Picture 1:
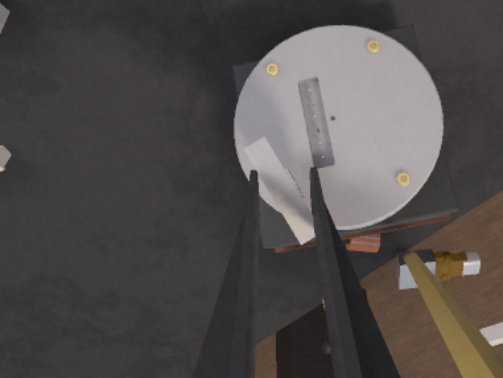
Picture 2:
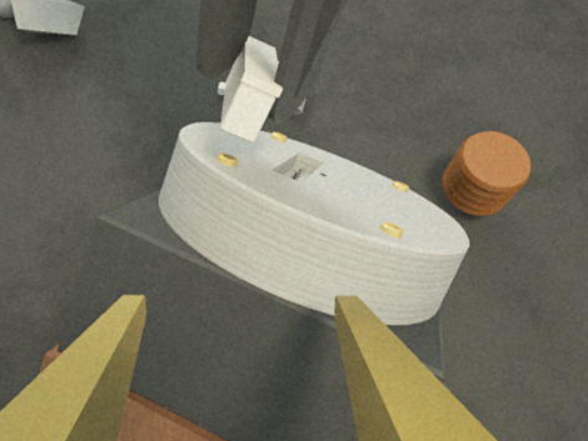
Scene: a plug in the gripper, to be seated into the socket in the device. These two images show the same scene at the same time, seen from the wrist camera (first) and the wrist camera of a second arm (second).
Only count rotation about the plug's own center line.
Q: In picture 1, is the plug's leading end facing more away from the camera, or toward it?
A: Away
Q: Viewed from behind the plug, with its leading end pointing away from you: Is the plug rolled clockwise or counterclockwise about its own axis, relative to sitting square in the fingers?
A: Counterclockwise
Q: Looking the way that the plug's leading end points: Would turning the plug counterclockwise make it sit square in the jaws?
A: No
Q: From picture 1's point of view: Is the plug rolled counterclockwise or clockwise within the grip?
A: Counterclockwise
